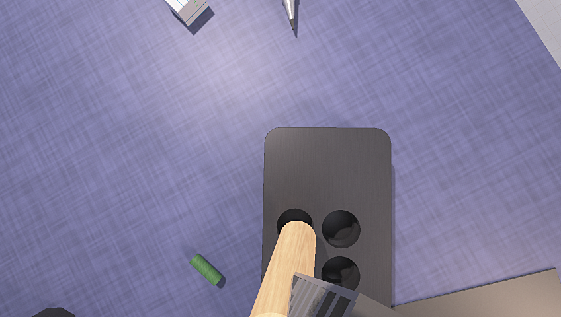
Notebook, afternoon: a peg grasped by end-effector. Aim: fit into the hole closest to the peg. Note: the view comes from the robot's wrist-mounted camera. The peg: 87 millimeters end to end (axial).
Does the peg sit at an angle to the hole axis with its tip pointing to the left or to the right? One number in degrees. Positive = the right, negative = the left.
6.3

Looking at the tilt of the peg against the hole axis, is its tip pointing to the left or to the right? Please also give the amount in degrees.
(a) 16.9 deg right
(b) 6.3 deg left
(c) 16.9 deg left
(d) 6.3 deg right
d

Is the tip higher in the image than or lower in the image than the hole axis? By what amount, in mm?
lower, 1 mm

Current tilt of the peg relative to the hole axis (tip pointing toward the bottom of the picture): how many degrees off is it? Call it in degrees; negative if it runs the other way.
-11.6

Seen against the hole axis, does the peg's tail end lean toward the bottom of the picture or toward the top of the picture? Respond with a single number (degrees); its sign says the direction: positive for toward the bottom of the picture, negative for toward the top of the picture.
11.6

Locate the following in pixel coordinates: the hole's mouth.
(295, 227)

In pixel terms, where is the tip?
(298, 235)

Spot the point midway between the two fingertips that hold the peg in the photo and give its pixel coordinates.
(280, 309)

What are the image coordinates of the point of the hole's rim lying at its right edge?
(314, 227)

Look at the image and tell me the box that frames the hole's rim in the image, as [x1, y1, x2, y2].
[276, 208, 313, 246]

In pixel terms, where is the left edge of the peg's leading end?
(283, 234)

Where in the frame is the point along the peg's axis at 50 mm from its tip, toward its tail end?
(288, 281)

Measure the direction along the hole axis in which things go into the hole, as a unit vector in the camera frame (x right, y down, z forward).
[0.07, 0.04, 1.00]

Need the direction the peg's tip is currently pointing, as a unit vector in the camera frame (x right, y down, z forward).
[0.18, -0.17, 0.97]

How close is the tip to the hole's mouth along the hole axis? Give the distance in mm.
Can't tell exactly when looking along the axis: about 5 to 26 mm. A look from the side would help.

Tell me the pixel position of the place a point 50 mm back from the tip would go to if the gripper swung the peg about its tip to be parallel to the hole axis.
(298, 264)

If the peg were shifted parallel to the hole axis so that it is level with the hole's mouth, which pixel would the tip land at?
(297, 229)
